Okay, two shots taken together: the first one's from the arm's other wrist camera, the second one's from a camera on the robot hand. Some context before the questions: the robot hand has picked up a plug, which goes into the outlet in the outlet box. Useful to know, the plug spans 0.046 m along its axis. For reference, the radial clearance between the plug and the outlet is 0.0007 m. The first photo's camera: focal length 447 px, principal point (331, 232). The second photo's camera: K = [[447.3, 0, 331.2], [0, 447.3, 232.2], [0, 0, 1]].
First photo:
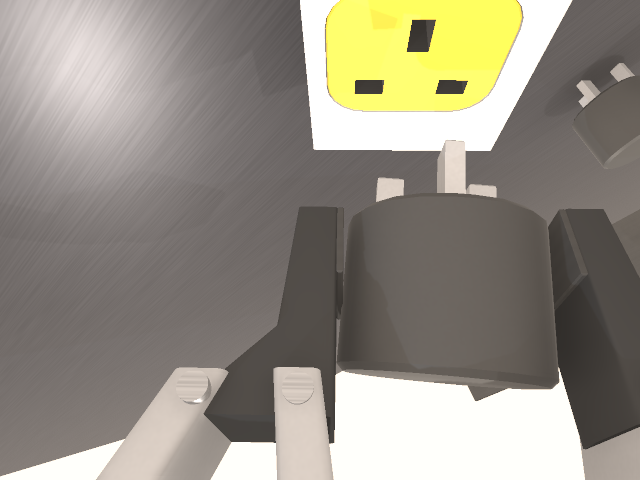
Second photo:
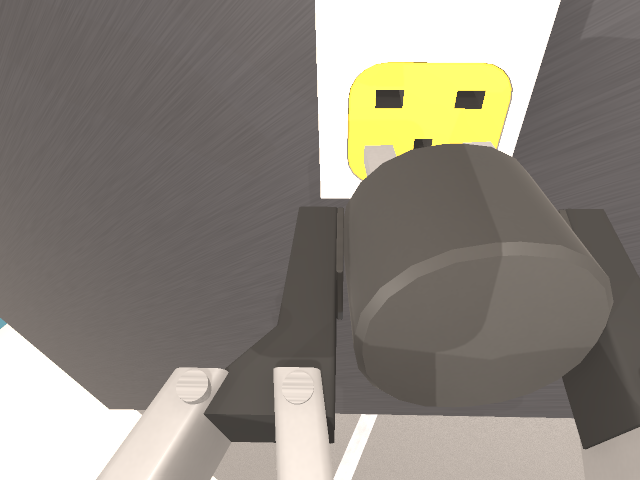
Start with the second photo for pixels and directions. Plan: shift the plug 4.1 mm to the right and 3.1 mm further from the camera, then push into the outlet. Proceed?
No. Tilt the plug's tail end 5 deg to the left and 3 deg further from the camera, pivoting on its tip. Then make that move, and guide it straight in.
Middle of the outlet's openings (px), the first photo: (415, 60)
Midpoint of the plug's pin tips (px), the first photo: (443, 165)
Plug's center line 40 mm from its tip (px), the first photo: (441, 347)
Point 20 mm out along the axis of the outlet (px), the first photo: (420, 126)
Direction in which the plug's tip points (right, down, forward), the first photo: [0.09, -0.94, 0.33]
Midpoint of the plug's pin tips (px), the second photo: (421, 186)
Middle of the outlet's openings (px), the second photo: (424, 130)
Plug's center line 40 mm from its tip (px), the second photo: (470, 313)
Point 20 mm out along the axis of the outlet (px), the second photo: (434, 169)
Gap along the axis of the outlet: 29.5 mm
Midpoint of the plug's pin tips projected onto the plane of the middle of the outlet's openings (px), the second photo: (408, 125)
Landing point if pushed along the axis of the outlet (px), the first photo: (433, 65)
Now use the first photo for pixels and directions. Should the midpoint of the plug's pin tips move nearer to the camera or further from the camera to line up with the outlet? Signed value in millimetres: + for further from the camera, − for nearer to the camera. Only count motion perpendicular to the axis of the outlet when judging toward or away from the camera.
-2.7
